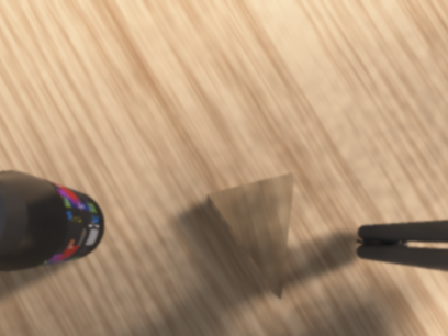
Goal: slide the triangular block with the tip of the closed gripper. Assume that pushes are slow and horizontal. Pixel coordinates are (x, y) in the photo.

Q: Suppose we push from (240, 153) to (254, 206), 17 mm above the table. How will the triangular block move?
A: It slides along with almost no turn.
